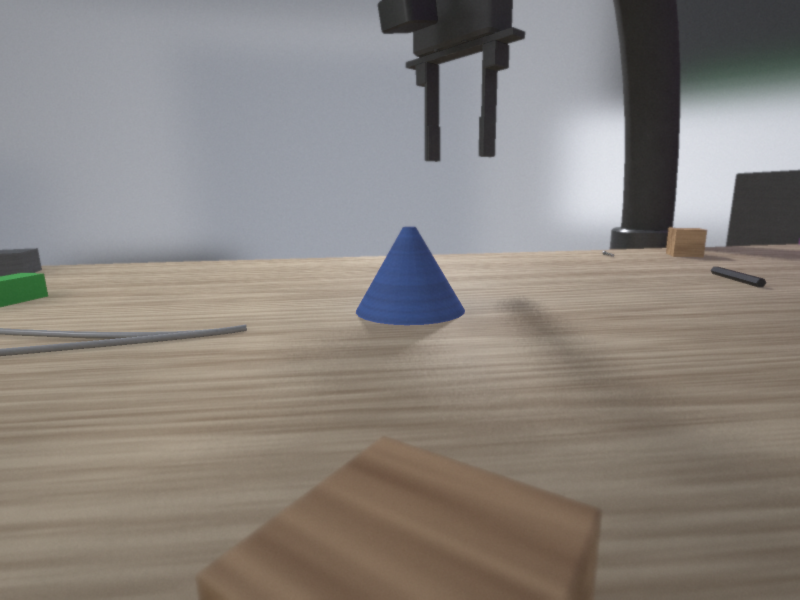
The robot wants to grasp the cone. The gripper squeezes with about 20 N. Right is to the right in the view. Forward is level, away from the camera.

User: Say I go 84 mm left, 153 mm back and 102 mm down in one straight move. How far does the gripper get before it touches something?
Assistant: About 172 mm
